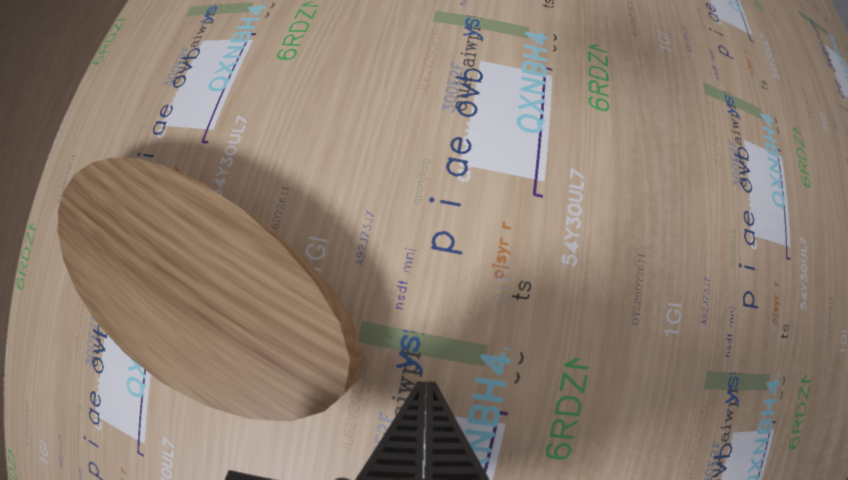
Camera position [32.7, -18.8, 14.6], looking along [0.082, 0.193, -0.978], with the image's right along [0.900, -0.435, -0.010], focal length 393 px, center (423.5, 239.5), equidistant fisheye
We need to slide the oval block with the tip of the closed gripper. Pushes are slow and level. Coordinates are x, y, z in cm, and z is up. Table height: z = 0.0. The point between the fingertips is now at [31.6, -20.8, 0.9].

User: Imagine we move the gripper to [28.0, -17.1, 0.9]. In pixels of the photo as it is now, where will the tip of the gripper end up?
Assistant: [291, 335]

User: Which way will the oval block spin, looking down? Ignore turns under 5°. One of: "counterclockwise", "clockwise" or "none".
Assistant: none

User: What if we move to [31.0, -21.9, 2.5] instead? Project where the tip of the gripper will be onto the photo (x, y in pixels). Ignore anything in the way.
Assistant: [423, 435]
